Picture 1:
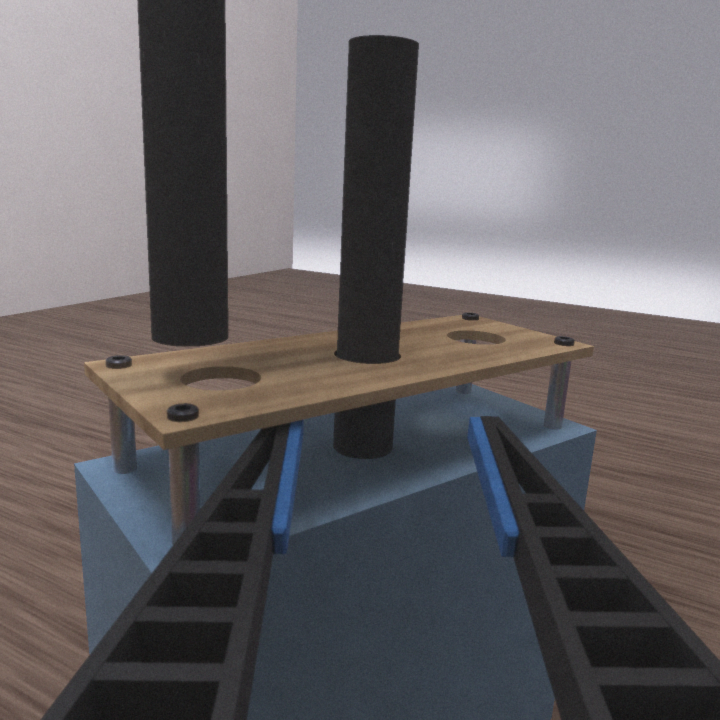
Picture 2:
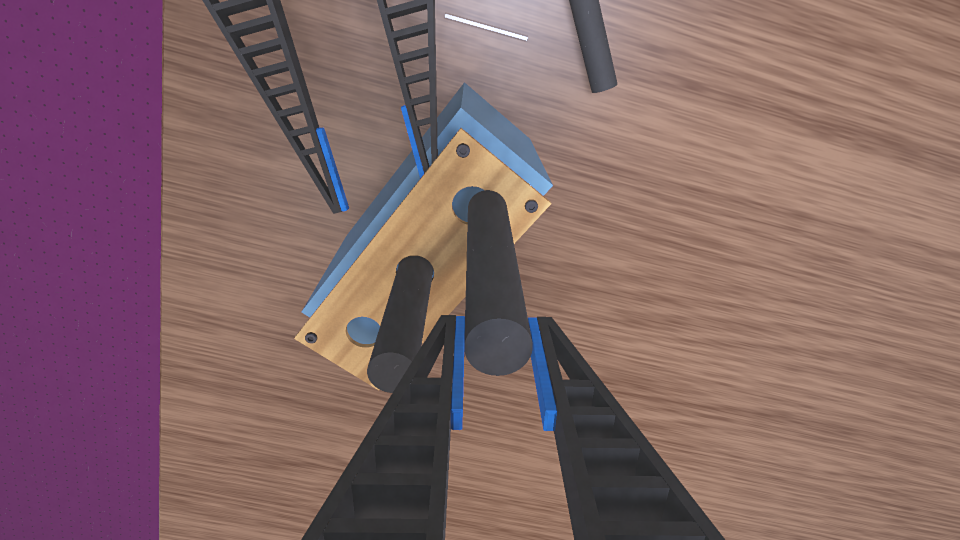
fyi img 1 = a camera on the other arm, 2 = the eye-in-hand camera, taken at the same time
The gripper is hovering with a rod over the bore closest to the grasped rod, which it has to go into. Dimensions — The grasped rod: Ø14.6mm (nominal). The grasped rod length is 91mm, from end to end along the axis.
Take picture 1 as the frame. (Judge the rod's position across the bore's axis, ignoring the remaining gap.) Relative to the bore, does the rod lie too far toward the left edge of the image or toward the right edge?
It lies too far toward the left edge.
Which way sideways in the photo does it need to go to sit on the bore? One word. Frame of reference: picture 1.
right
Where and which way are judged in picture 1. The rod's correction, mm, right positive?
5.8 mm
